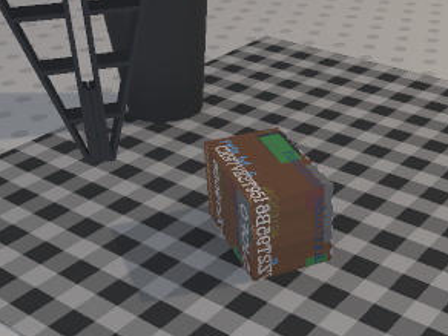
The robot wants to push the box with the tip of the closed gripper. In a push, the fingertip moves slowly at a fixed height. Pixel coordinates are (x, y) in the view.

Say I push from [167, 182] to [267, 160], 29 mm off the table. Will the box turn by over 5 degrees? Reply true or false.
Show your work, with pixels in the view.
In the view, it goes mostly right.
The center of mass is at [266, 199]. Projected to the push's height, it's at [265, 183].
The push's line passes above the center of mass.
Pushing right, above the center of mass, turns it clockwise.
Answer: true
